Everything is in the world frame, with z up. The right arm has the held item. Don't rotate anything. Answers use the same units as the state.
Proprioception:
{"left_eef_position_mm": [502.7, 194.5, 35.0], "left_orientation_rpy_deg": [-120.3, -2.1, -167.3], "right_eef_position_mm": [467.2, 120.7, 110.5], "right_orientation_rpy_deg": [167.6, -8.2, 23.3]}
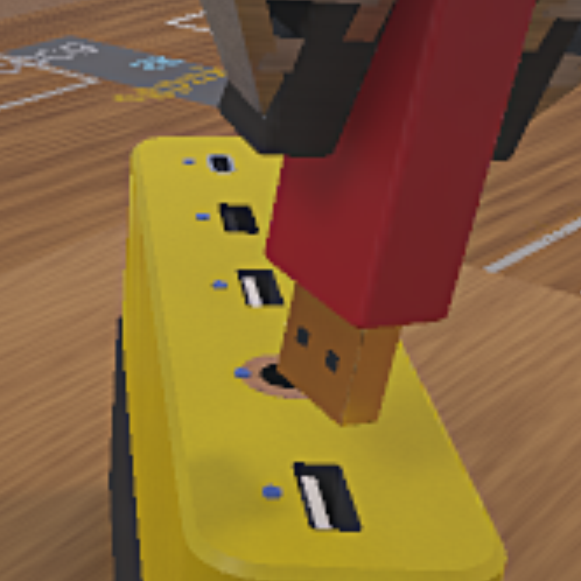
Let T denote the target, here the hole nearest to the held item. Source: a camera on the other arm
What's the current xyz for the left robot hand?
[502.7, 194.5, 35.0]
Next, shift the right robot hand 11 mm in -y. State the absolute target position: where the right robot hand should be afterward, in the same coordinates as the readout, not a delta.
[467.2, 109.7, 110.5]
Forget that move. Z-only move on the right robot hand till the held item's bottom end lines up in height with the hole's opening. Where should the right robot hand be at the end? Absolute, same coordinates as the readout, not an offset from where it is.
[467.2, 120.7, 102.2]
